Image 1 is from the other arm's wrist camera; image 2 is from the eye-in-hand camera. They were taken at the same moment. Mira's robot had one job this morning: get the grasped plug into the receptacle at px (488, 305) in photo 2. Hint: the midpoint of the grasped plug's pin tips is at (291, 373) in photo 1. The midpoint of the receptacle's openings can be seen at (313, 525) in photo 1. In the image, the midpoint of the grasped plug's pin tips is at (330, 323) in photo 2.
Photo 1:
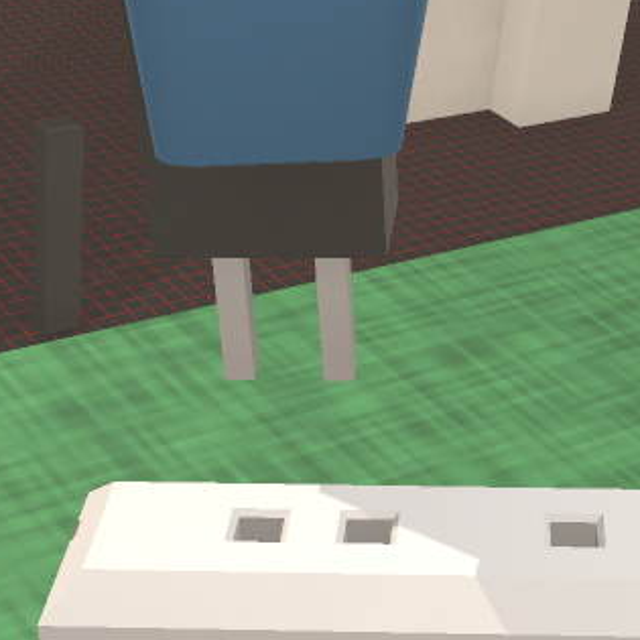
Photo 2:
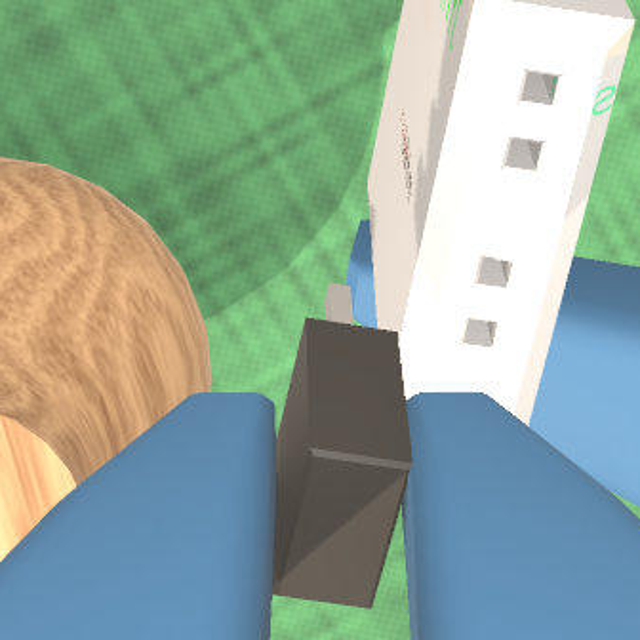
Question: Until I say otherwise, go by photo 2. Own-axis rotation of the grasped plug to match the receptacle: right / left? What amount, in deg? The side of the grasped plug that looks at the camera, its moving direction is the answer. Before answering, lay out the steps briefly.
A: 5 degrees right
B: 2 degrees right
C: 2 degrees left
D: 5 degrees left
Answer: Across its tip, its midline runs from (319, 321) to (340, 325)
Matched to the receptacle, that would run from (319, 322) to (340, 324)
So it's rolled about 2° right
Answer: C
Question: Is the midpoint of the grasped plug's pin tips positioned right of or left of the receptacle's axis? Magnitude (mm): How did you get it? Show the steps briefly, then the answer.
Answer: Tip at (330, 323), receptacle at (488, 305)
Gap along the axis ≈ 2.0 mm
Pushed straight in, it lands at (329, 308)
Its miss has a component of 157.6 px left
Scale that way ≈ 13.96 px/mm
Offset = 157.6 / 13.96 = 11.3 mm
Answer: left, 11.3 mm
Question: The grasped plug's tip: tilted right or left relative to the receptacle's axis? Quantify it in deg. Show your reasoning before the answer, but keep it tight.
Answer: Tip at (330, 323)
20 mm back along its center line: (340, 514)
If it were straight, that would be at (333, 506)
The difference has a component of 5.7 px right
At about 16.8 px/mm, that's 5.7 / 16.8 = 0.3 mm
Its tail end leans asin(0.3 / 20) = 1° that way, so its tip points left
Answer: left, 1 degree
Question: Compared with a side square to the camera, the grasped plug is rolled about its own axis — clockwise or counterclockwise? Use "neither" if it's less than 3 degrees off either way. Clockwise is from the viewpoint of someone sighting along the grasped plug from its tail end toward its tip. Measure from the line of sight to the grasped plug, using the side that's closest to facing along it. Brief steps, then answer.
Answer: Across its tip, its midline runs from (319, 321) to (340, 325)
Square to the camera, that would run from (319, 324) to (341, 322)
So it's rolled about 14° clockwise
Answer: clockwise
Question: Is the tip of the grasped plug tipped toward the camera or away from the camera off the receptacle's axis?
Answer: toward
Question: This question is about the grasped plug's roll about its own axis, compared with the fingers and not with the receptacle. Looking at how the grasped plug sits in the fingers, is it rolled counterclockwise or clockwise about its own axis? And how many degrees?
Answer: clockwise, 12 degrees
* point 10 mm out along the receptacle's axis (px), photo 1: (303, 333)
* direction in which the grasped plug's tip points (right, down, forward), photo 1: [0.03, 0.85, 0.52]
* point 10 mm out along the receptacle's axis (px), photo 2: (503, 386)
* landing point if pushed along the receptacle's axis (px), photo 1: (293, 406)
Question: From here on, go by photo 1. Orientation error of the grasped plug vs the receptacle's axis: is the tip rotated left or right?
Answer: right
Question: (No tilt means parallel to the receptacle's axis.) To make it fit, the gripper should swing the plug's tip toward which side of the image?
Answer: Left
